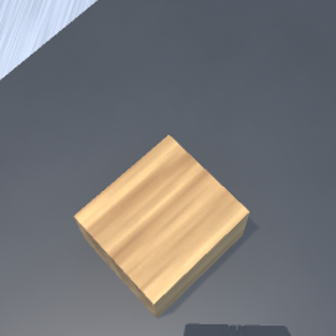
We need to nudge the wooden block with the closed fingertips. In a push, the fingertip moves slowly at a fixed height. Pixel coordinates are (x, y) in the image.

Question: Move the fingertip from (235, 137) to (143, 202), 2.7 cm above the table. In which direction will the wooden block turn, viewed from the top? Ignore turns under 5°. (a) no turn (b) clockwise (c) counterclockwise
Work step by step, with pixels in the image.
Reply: In the image, it goes mostly left.
The center of mass is at (162, 226). Projected to the push's height, it's at (162, 220).
The push's line passes above the center of mass.
Pushing left, above the center of mass, turns it counterclockwise.
Answer: c
